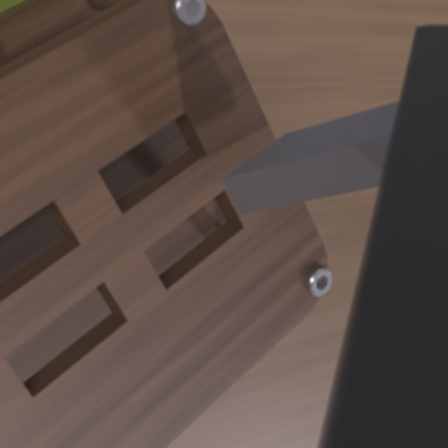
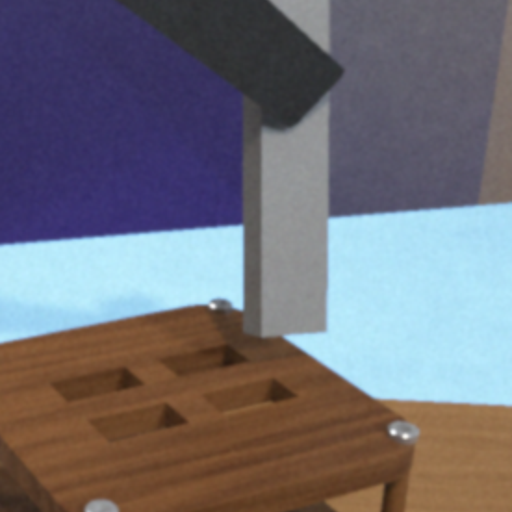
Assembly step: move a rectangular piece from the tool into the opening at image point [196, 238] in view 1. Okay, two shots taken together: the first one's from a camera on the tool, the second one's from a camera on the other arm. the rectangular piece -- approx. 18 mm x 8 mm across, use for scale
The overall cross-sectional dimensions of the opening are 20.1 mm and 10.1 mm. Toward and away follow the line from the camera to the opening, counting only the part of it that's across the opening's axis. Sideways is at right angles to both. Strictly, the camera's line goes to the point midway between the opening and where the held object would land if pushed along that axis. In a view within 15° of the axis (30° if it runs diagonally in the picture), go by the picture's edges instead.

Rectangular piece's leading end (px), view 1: (263, 172)
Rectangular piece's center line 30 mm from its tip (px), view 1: (356, 150)
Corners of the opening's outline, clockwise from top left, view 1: (143, 251), (224, 189), (244, 227), (166, 290)
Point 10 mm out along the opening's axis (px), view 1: (224, 249)
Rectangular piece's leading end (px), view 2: (285, 332)
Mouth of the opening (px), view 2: (249, 395)
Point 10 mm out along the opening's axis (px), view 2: (252, 356)
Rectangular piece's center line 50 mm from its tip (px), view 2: (286, 118)
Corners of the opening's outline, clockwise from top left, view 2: (199, 394), (272, 377), (299, 396), (224, 414)
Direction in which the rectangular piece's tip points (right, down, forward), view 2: [0.01, 1.00, 0.05]
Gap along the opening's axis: 9.4 mm
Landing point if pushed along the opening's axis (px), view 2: (281, 368)
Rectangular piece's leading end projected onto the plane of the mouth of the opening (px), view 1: (236, 165)
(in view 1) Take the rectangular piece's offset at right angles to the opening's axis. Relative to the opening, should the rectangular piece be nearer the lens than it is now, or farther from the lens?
Nearer
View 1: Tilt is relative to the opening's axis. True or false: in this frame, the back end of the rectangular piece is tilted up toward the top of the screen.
True
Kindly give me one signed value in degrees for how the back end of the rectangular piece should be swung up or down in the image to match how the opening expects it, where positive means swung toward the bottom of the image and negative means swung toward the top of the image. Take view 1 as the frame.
+15°
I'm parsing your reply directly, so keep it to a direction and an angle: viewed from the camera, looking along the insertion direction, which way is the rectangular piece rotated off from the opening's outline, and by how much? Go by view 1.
clockwise 4°
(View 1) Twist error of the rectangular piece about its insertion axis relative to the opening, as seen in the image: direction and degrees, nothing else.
clockwise 4°
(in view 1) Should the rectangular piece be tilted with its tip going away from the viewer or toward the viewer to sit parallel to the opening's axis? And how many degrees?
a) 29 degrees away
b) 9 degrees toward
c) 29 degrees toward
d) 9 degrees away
b
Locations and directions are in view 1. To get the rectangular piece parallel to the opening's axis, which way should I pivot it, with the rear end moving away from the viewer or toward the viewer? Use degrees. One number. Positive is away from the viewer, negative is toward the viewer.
9
